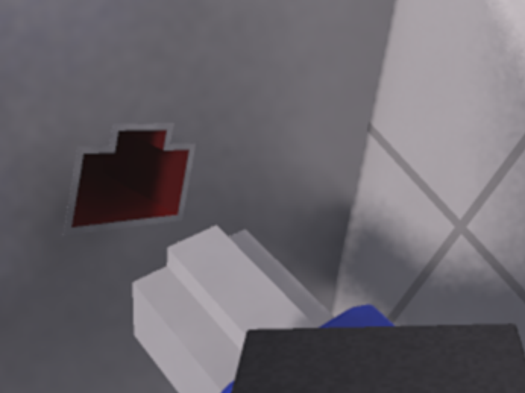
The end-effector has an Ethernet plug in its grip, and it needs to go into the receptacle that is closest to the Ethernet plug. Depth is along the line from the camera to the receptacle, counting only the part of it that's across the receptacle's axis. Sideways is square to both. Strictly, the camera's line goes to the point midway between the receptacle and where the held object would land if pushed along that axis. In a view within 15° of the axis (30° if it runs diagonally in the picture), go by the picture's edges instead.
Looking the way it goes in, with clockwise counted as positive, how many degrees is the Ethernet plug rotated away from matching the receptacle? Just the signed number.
-20
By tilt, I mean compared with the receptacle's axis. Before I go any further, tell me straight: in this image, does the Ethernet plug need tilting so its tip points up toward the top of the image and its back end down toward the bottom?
No
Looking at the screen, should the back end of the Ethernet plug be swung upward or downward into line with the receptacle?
upward
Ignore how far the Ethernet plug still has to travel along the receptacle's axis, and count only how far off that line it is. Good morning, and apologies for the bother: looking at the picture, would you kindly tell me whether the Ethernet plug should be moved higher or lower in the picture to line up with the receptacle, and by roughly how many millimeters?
Higher, by 4.7 mm
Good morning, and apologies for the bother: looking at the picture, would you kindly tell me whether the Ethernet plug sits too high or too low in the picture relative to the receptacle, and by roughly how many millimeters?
Too low, by 4.7 mm
